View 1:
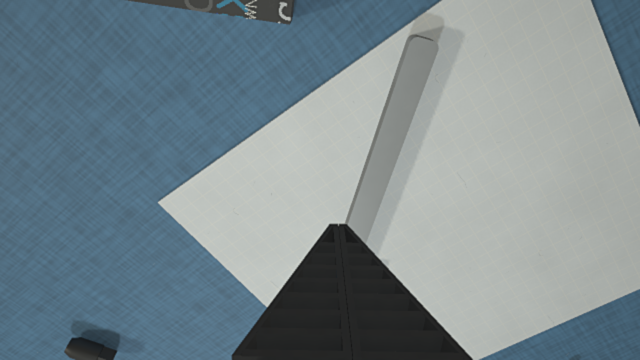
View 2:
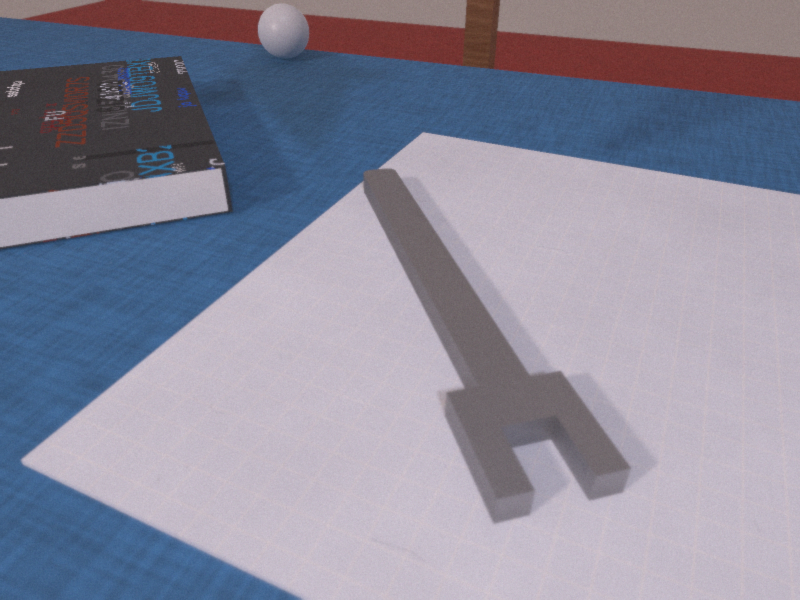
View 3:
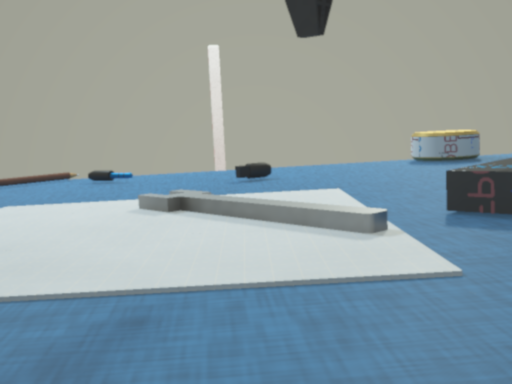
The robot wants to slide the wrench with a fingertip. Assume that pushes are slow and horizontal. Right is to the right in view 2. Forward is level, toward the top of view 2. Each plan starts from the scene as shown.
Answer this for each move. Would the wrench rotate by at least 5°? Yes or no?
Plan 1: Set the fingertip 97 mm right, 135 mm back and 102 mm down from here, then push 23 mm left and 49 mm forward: No
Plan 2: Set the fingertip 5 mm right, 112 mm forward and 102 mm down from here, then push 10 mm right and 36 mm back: No
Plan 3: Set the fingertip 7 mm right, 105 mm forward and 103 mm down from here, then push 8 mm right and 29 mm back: No
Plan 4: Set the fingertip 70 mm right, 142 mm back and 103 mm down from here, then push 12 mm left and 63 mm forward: No
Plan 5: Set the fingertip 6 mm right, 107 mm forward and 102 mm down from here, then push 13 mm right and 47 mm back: No
